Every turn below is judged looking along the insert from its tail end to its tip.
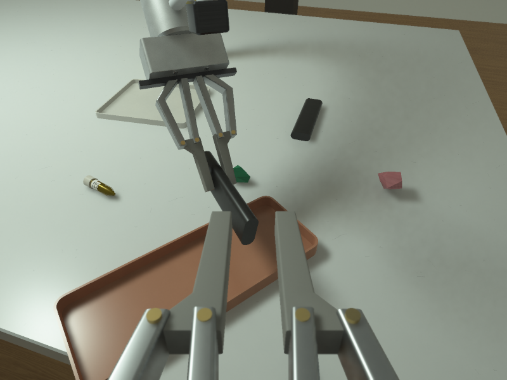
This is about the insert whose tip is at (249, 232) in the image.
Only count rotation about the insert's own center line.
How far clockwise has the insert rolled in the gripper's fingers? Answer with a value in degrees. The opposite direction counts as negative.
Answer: -10
